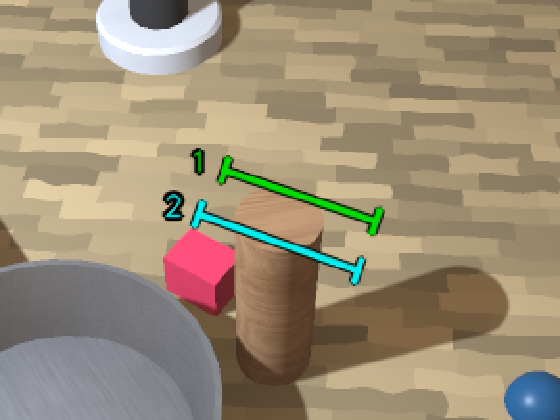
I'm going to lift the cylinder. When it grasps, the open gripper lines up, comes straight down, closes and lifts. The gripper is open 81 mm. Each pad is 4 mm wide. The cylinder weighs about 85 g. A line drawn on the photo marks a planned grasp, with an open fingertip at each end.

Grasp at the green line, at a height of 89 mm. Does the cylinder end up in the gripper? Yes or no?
No
